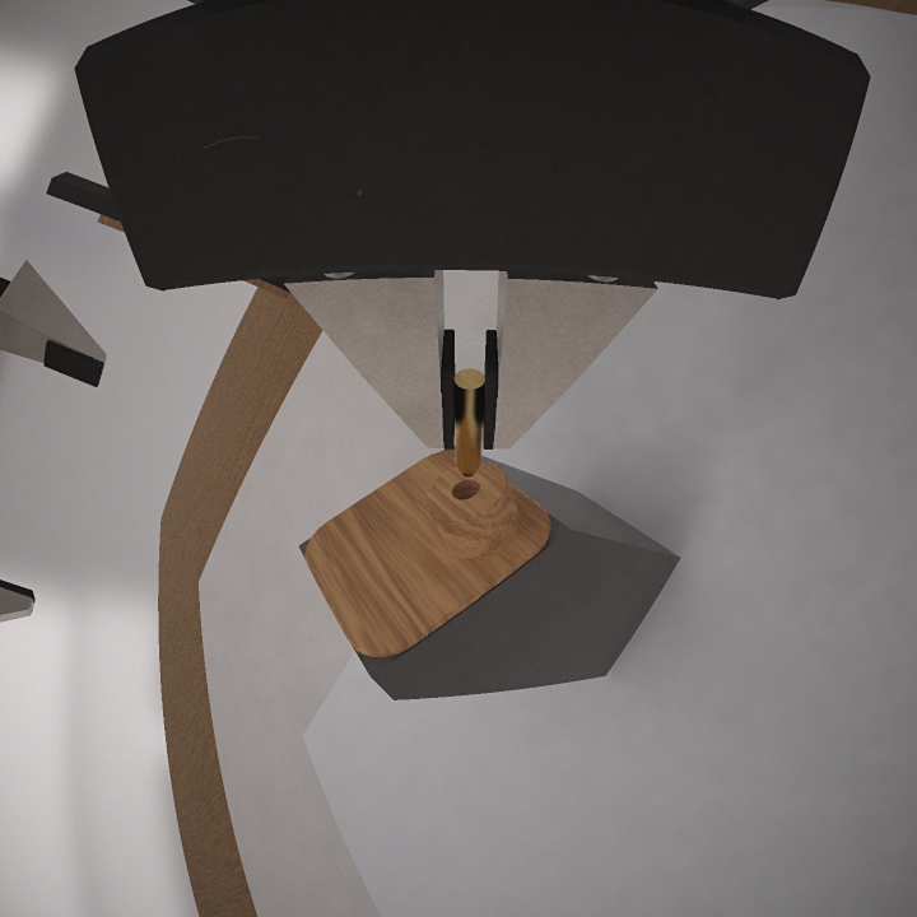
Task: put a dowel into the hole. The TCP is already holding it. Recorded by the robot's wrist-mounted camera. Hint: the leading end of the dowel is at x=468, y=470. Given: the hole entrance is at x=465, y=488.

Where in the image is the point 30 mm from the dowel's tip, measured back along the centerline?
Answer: x=469, y=380
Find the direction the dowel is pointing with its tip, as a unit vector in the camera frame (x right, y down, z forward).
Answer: [0.01, 0.63, 0.78]
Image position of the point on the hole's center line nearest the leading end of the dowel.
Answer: x=459, y=473
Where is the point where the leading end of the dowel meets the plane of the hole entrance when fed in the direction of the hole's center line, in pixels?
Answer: x=474, y=486
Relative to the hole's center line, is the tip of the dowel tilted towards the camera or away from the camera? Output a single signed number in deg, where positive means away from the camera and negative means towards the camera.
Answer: 17.1
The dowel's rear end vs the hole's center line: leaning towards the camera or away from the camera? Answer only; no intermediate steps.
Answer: towards
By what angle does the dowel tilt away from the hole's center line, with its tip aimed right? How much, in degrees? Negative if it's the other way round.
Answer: -13.1
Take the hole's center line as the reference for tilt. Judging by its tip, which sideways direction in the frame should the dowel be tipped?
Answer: Right
